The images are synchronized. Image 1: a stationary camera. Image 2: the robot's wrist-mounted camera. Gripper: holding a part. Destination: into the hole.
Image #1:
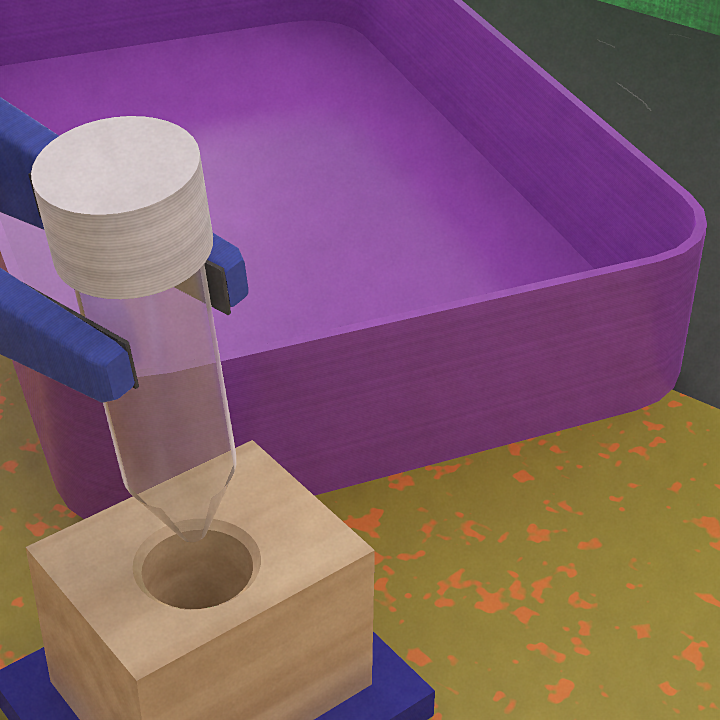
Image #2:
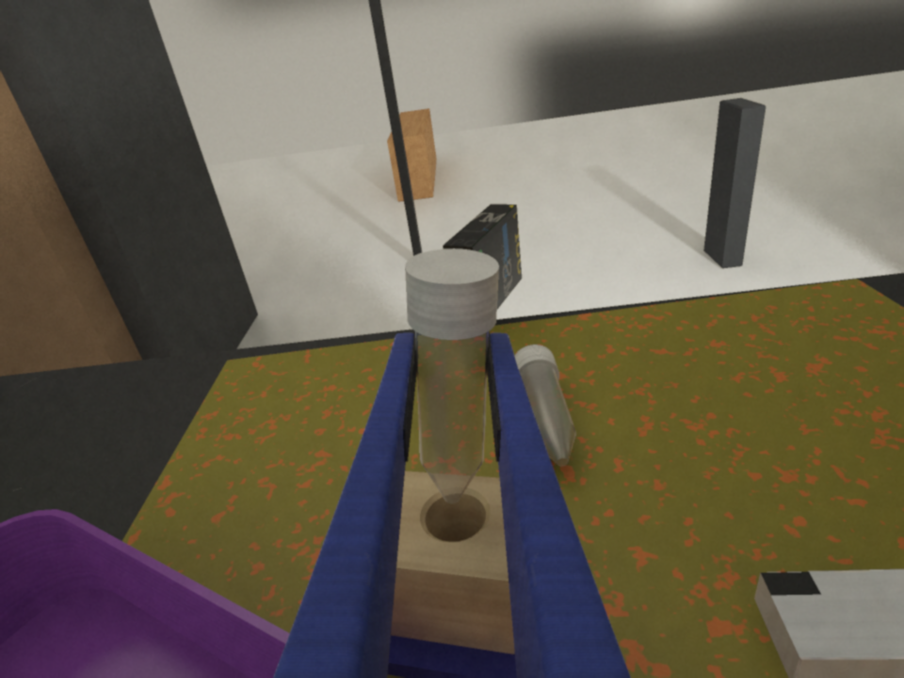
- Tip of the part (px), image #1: (193, 531)
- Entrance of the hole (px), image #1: (197, 562)
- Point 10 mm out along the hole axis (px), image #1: (193, 519)
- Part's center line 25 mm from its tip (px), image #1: (171, 428)
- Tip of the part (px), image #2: (451, 497)
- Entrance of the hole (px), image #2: (454, 513)
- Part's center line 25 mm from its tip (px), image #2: (451, 432)
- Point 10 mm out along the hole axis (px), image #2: (450, 490)
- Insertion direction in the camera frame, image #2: [0.13, 0.85, 0.51]
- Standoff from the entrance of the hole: 7 mm
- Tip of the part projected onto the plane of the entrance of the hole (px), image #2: (454, 514)
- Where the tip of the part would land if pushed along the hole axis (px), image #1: (195, 561)
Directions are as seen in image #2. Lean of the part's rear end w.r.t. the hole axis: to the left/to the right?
Right
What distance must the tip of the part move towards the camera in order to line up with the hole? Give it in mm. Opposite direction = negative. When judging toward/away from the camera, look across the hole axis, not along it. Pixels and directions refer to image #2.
0
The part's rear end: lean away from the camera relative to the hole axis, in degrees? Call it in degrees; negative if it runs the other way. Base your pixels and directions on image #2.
0
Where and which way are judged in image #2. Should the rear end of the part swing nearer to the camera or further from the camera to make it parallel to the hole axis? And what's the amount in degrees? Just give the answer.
0°
